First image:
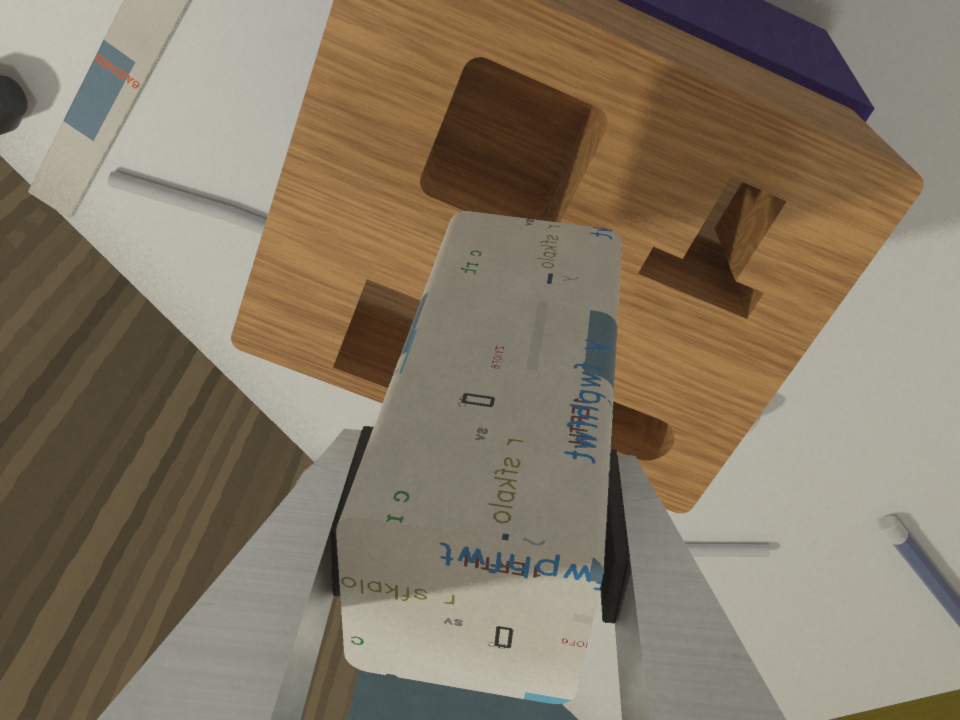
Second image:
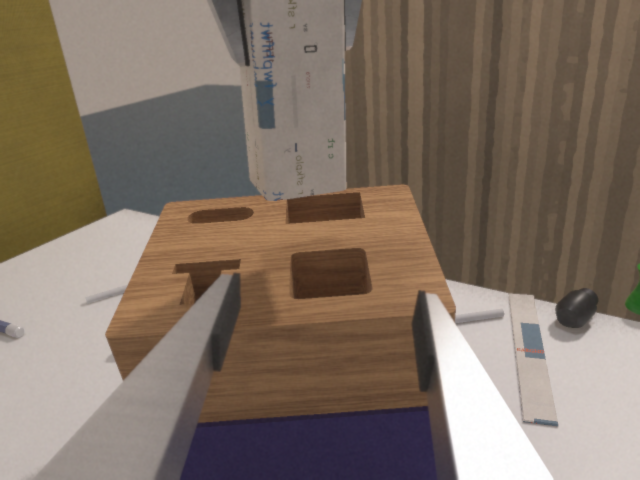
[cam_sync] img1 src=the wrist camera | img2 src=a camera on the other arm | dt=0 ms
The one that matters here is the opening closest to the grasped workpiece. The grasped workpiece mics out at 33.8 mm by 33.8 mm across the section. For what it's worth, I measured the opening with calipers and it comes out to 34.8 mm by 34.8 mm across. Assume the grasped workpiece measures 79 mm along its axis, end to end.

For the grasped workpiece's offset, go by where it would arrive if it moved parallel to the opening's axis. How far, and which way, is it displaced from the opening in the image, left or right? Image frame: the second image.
11 mm left
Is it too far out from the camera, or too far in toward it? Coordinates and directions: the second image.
Too far out from the camera, 14 mm.
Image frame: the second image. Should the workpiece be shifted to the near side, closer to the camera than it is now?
Yes
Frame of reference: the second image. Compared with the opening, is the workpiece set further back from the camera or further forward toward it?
Further back
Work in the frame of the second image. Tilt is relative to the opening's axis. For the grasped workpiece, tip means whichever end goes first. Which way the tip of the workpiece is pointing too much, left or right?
It points too much to the left.
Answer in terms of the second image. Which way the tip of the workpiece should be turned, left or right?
It should be turned to the right.
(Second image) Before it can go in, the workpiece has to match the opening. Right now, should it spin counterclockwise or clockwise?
clockwise
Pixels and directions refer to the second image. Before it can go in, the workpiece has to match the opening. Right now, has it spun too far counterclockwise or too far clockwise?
counterclockwise
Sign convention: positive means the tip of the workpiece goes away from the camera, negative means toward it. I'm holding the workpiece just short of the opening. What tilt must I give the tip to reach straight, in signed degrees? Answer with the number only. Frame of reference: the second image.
8
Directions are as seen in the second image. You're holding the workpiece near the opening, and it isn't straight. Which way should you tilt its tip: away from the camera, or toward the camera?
away
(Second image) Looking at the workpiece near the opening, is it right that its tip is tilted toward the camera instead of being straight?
Yes
